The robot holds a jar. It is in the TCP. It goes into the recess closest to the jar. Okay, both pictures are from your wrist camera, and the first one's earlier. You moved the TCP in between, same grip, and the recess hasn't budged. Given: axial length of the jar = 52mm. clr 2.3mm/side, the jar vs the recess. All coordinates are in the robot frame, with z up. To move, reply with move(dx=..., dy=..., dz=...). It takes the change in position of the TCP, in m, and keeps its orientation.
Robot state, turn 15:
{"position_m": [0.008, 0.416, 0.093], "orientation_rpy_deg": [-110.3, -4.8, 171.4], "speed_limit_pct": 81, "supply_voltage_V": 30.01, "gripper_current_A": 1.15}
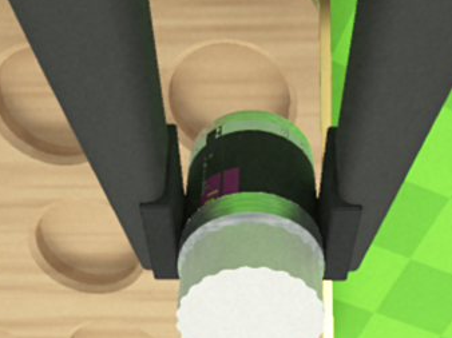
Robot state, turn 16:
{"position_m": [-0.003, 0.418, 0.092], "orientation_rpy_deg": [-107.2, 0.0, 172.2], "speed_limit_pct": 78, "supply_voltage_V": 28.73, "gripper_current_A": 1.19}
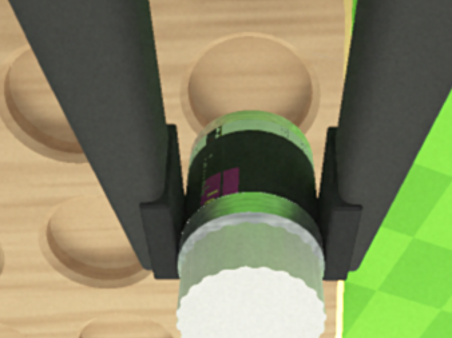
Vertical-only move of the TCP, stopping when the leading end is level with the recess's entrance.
move(dx=0.000, dy=0.000, dz=-0.031)
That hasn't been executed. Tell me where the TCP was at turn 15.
[0.008, 0.416, 0.093]
